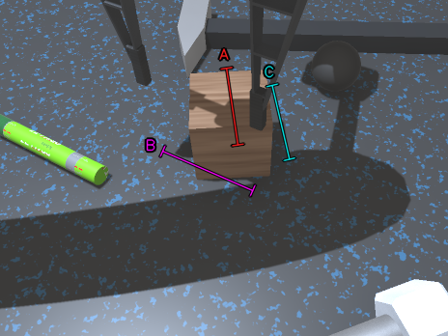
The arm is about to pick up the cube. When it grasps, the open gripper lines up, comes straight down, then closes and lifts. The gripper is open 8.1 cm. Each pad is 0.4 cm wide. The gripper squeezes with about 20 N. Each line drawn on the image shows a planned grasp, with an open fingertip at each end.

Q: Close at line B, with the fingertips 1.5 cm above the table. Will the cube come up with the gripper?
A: No.
